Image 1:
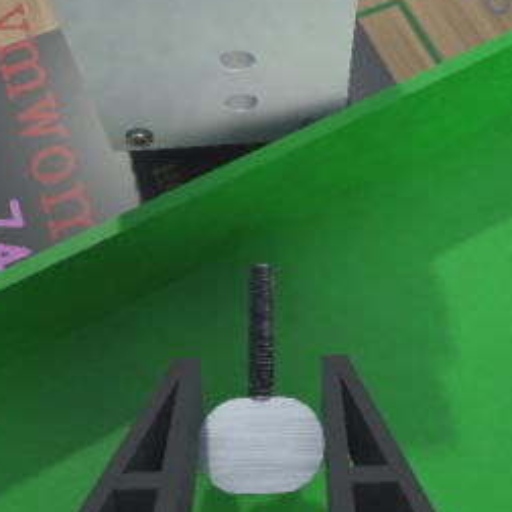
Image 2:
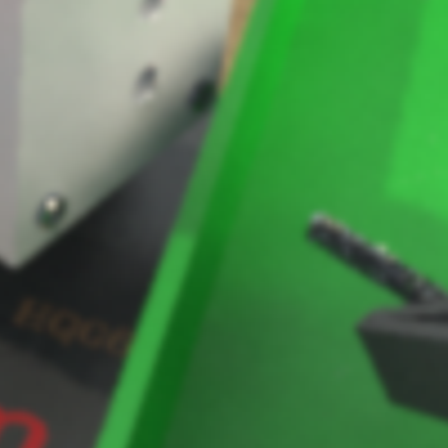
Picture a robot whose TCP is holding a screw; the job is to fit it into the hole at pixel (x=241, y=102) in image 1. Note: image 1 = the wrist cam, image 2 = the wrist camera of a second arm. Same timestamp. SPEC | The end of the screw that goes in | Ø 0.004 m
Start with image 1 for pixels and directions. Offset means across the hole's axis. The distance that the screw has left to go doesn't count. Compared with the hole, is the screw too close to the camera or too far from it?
Too far

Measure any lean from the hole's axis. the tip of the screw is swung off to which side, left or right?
right

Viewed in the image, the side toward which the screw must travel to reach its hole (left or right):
Left

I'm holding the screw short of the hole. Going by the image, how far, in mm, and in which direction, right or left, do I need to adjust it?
1.9 mm, left

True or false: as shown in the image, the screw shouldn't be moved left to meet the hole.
False
